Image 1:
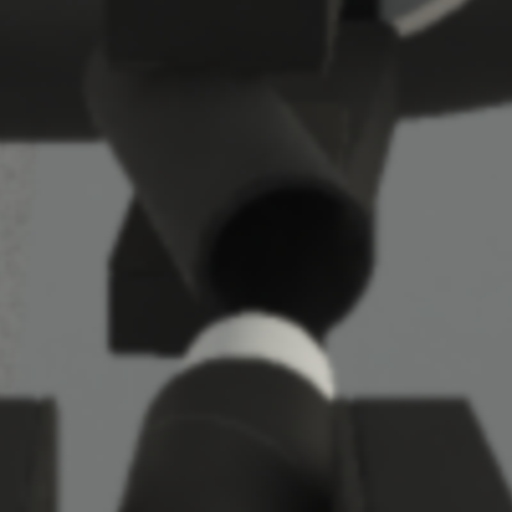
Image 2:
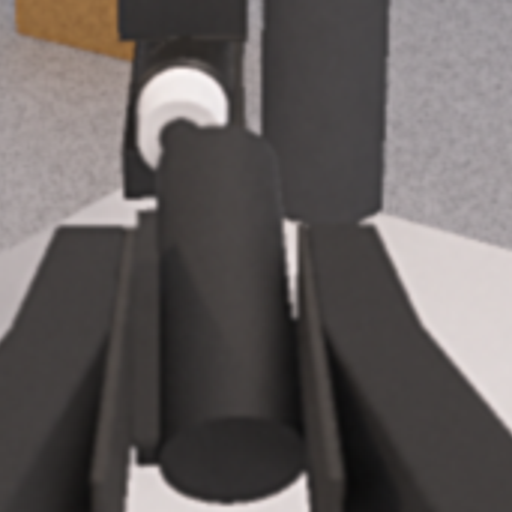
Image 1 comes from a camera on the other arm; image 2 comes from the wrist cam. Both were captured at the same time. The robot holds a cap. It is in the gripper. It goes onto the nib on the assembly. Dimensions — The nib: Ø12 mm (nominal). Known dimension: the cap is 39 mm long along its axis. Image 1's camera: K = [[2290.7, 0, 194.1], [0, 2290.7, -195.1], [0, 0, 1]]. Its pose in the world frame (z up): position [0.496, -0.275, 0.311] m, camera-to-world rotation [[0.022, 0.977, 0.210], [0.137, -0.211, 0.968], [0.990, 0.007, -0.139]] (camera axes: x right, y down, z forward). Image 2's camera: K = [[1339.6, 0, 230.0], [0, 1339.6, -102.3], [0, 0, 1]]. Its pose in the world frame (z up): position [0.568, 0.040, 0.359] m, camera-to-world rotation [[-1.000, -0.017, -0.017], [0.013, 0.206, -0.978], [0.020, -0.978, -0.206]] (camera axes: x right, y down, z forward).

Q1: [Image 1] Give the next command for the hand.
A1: Swing the cap's rear end 21° right, pivoting on its leading end. Shift the cap 0.6 mm left and 4.8 mm away from the camera. Then slide it straight on.
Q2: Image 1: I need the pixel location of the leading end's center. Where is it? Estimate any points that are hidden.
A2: (286,262)
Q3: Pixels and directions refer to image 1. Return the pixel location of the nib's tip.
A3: (263,346)
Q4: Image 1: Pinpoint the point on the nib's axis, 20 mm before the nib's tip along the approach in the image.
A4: (282,240)
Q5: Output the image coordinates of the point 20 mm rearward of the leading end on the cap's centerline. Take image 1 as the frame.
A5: (217,160)
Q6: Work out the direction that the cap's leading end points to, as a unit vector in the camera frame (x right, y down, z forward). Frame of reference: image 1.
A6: [0.25, 0.24, -0.94]
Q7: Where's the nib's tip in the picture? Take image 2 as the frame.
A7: (179,159)
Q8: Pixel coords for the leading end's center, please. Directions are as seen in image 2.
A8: (216,166)
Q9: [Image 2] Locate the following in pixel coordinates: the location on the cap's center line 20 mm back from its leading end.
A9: (224,300)
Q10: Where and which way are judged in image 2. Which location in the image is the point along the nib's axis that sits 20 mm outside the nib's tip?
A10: (175,236)
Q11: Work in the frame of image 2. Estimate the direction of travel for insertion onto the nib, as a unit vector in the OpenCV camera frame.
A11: [-0.01, -0.23, 0.97]
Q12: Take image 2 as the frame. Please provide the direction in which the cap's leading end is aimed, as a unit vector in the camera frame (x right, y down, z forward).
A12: [-0.05, -0.57, 0.82]
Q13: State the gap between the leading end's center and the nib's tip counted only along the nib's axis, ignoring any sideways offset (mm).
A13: 5.0
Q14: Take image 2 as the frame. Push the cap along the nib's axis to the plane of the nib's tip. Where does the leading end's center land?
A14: (216,149)
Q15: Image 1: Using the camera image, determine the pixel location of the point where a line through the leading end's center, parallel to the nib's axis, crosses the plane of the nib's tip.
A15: (282,289)
